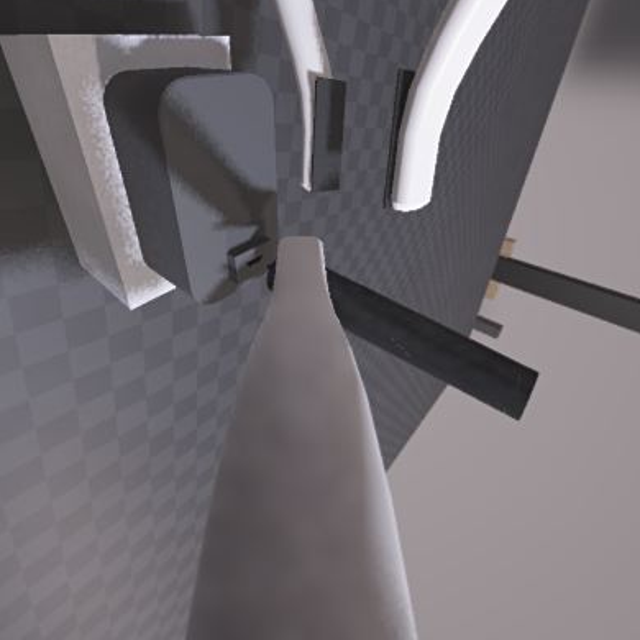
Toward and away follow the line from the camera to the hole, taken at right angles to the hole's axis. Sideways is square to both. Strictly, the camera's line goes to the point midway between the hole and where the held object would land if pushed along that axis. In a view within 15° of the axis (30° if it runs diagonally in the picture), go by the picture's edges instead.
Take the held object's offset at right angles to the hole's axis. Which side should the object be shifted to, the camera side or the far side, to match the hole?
The camera side, 3.2 mm.
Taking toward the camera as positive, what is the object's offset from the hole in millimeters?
-3.2 mm
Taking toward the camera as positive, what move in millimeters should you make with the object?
3.2 mm
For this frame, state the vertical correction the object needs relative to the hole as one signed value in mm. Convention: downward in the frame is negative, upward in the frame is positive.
-1.1 mm
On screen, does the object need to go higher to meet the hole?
No
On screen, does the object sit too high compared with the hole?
Yes
